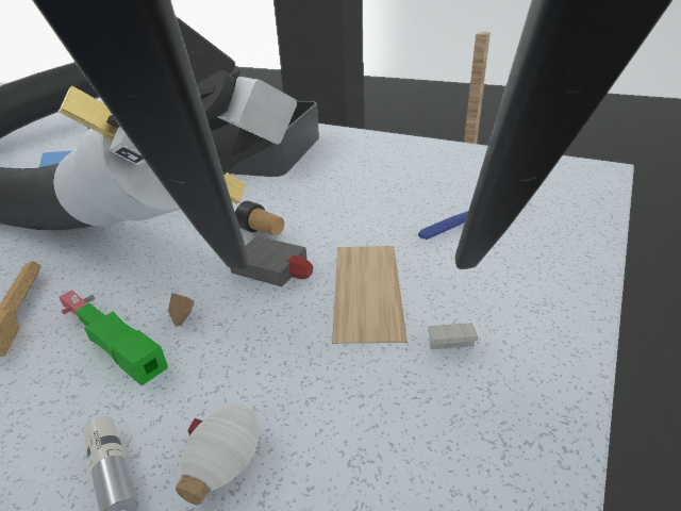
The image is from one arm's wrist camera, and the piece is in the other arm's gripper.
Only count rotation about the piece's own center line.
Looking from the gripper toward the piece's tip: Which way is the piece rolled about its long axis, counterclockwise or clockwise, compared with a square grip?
clockwise
